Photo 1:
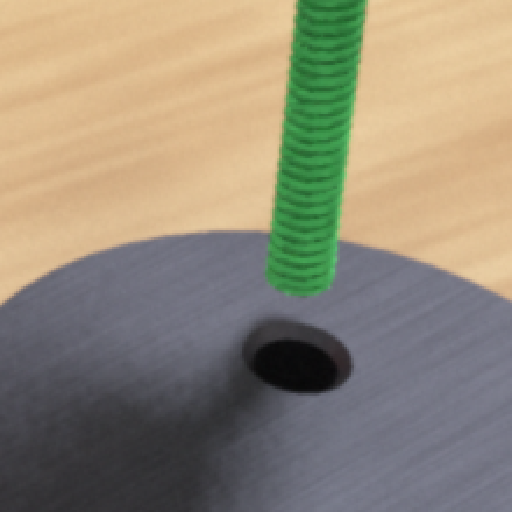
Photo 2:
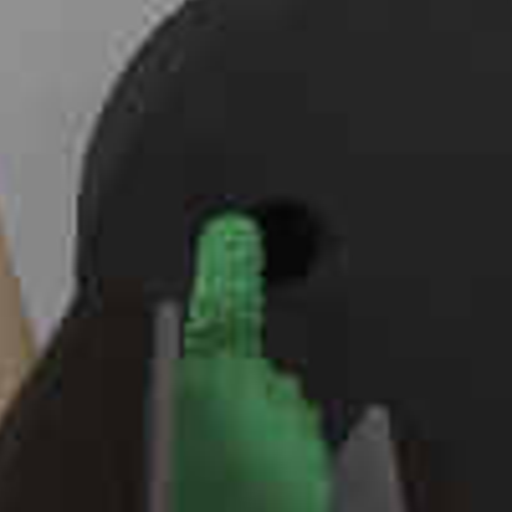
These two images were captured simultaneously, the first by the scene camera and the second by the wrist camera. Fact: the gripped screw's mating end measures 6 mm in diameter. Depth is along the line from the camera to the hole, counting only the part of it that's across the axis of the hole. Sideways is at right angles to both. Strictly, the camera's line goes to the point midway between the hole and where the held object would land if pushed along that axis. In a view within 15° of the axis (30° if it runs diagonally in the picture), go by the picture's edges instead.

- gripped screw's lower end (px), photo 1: (298, 279)
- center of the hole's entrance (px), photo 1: (297, 357)
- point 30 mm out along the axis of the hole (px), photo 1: (363, 85)
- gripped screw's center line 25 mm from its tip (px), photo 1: (327, 33)
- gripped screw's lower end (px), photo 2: (232, 246)
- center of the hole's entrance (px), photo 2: (281, 249)
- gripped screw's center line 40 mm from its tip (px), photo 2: (215, 472)
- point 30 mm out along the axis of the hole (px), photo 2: (334, 385)
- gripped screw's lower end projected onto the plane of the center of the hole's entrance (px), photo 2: (227, 229)
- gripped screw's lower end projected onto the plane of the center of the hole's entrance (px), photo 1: (289, 317)
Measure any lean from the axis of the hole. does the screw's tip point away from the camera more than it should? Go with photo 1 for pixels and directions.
no
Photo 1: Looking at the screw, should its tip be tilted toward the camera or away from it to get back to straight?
away
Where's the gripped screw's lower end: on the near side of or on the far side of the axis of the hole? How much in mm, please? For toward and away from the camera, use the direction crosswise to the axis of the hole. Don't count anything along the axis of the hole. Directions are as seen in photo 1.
far side, 5 mm
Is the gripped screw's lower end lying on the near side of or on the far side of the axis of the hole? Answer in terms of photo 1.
far side
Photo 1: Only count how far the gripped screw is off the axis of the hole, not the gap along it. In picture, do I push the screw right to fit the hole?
Yes
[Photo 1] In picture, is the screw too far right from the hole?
No
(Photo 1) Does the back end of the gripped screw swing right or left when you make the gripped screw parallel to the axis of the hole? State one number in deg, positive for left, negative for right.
-5.3
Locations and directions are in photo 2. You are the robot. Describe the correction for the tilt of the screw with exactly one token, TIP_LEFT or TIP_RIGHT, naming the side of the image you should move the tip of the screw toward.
TIP_LEFT
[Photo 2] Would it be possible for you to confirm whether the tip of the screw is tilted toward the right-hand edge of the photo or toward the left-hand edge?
It is tilted toward the right-hand edge.
